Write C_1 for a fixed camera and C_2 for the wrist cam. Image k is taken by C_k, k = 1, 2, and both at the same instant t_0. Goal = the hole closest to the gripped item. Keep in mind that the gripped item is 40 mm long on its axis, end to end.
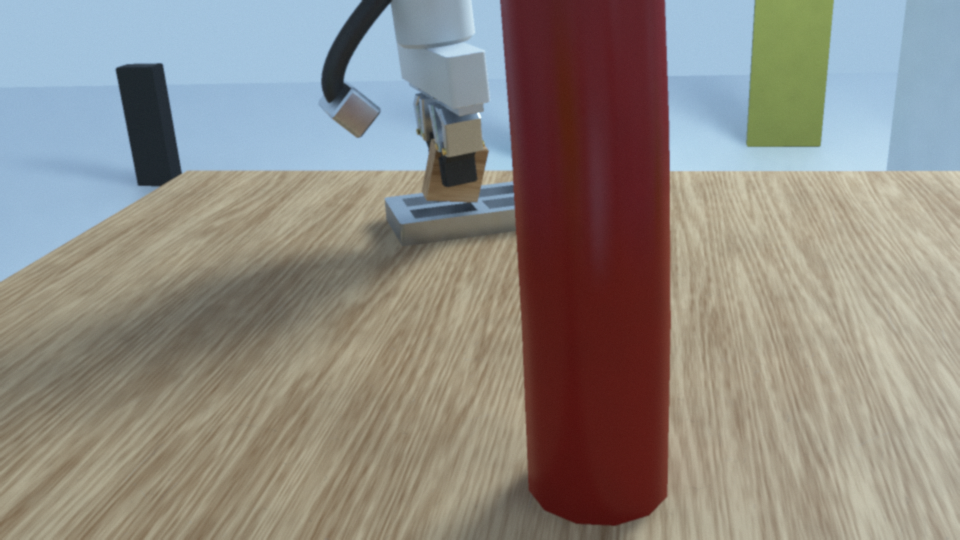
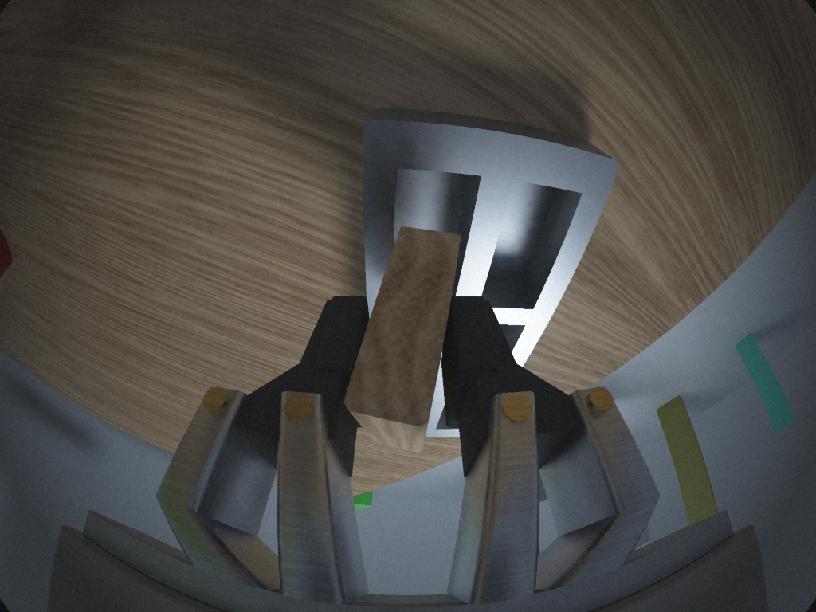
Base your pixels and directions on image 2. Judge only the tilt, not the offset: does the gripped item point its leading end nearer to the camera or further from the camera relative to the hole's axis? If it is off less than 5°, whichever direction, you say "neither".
nearer
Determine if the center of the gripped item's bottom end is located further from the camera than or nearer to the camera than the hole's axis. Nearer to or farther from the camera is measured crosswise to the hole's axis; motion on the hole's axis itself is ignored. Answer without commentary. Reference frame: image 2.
further
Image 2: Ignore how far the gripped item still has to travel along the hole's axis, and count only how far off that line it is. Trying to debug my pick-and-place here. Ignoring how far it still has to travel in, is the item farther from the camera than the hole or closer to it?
Farther
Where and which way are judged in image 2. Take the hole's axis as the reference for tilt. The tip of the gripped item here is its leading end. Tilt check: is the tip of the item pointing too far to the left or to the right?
right
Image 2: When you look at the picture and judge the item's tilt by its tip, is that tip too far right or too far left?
The tip is too far right.
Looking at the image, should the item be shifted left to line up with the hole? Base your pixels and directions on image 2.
No
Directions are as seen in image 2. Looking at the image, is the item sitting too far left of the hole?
Yes
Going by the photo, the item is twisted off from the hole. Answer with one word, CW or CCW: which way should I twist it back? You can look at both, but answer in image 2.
CW
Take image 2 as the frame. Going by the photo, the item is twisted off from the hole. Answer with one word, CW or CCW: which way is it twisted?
CCW
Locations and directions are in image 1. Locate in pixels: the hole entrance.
(443, 210)
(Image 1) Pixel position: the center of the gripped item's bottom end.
(449, 198)
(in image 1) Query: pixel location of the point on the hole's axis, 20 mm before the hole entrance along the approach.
(441, 182)
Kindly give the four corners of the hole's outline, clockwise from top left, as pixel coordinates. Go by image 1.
(409, 210), (470, 202), (478, 210), (415, 218)
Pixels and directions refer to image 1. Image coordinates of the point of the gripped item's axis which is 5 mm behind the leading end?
(450, 191)
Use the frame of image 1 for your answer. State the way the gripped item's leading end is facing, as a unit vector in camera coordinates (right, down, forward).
[-0.20, 0.85, 0.49]
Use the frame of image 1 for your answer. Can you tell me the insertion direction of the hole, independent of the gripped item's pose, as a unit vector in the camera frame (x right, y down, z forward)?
[0.05, 0.93, 0.37]
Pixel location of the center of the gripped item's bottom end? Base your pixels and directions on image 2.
(428, 280)
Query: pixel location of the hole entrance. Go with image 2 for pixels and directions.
(429, 247)
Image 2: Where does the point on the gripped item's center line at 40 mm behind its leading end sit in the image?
(392, 437)
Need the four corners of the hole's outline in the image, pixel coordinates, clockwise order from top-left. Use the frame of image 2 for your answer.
(396, 168), (481, 175), (453, 305), (390, 302)
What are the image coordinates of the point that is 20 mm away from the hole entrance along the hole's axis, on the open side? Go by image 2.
(434, 300)
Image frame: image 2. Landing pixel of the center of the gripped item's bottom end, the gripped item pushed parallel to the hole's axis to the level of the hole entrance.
(427, 260)
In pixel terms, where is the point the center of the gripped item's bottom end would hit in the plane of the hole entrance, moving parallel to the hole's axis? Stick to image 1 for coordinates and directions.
(450, 209)
